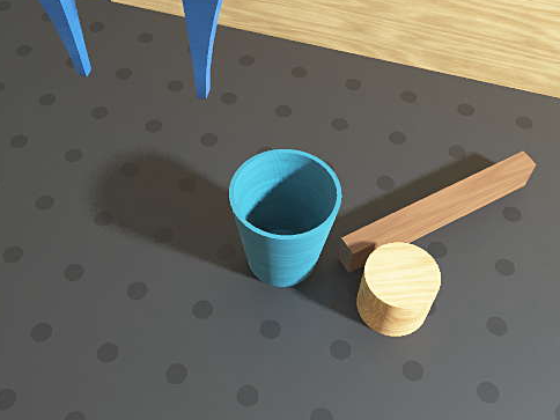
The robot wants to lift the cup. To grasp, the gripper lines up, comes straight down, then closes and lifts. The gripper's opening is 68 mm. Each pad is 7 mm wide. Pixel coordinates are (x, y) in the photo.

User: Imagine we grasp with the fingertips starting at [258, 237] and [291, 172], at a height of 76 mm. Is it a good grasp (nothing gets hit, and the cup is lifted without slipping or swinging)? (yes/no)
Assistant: no
